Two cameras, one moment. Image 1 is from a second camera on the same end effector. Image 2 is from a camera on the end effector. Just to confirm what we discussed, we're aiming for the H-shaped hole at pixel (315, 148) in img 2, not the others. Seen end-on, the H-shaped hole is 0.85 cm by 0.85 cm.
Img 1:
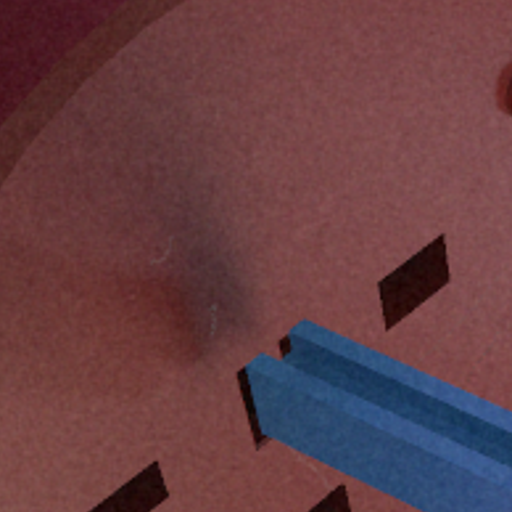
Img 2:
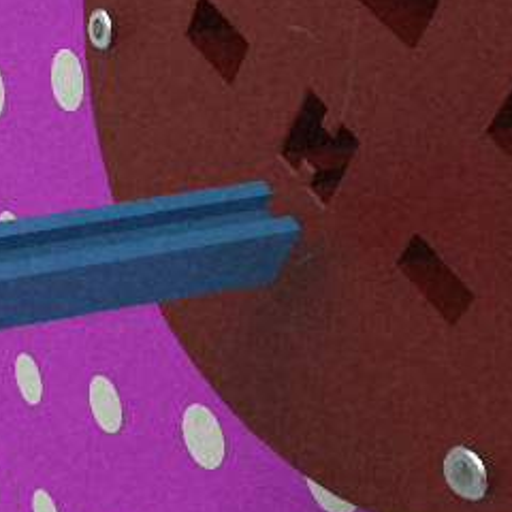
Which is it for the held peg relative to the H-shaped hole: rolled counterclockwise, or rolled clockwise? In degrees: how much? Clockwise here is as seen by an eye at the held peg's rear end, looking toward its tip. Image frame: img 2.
0.0 degrees
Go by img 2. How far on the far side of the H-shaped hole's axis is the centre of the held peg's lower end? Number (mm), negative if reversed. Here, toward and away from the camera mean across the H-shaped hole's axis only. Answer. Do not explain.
+2.3
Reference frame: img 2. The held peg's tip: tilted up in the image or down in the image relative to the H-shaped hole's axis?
Down
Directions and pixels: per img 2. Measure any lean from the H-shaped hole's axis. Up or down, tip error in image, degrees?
Down 2.5°
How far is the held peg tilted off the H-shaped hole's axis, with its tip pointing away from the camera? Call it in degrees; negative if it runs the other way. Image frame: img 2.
-0.2
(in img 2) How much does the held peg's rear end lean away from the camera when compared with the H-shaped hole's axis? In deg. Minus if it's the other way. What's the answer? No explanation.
+0.2
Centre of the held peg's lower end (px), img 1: (282, 376)
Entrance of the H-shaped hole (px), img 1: (281, 386)
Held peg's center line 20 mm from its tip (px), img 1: (468, 462)
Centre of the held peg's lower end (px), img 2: (267, 231)
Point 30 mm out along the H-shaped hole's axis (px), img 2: (54, 201)
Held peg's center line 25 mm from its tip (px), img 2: (49, 267)
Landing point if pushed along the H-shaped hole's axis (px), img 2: (313, 221)
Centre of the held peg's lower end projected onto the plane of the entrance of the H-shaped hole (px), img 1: (235, 353)
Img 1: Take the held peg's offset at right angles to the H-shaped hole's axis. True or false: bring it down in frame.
True
